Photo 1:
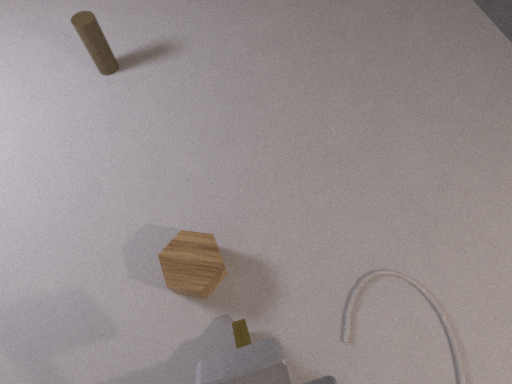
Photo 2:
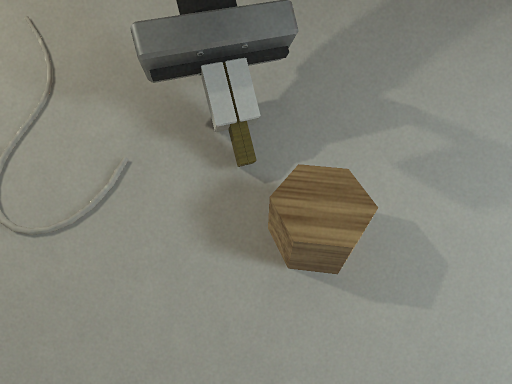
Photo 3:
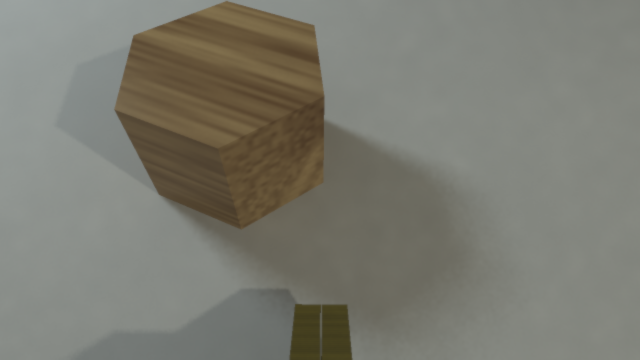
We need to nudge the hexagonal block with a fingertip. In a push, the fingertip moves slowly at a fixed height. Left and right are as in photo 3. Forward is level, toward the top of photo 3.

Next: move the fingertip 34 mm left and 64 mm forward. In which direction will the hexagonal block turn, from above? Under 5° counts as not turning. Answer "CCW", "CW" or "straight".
CW
